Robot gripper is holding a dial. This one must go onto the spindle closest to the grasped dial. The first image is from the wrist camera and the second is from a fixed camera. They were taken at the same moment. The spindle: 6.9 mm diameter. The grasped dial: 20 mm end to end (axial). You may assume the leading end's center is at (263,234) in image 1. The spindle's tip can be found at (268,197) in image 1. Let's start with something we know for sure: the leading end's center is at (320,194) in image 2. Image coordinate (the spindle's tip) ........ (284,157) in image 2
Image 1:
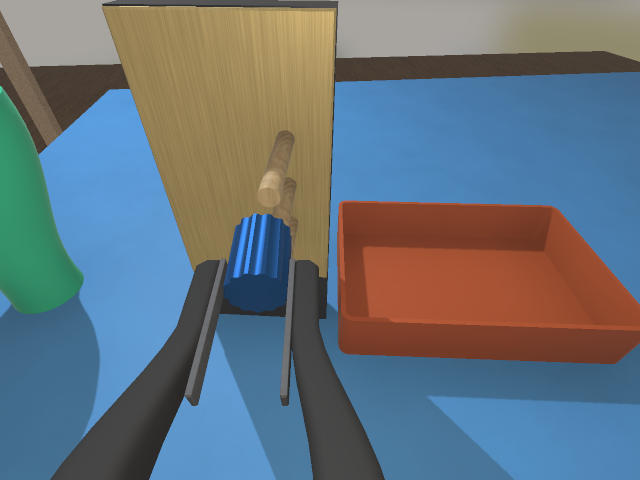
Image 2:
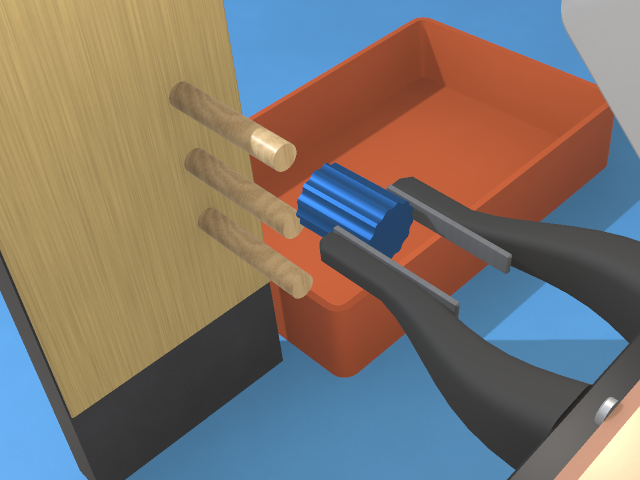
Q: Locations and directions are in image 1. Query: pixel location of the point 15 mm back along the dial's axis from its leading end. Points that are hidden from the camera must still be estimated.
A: (258,277)
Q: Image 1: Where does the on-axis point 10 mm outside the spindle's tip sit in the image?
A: (262,218)
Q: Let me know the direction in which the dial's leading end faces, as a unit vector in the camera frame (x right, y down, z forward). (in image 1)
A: [-0.03, -0.70, 0.72]
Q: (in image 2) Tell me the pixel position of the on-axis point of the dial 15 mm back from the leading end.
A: (372,224)
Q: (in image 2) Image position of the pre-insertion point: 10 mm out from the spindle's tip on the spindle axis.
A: (315,175)
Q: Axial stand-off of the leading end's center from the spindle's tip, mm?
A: 11.0 mm
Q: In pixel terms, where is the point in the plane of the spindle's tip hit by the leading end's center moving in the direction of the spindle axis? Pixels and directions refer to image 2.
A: (287,174)
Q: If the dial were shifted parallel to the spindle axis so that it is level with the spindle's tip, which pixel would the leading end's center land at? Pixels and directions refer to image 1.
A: (269,210)
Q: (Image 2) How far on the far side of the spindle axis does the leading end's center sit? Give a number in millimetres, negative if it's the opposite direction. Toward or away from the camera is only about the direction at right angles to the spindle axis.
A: 3.7
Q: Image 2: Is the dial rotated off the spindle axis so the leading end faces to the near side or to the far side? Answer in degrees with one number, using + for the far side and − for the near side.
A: -6.0
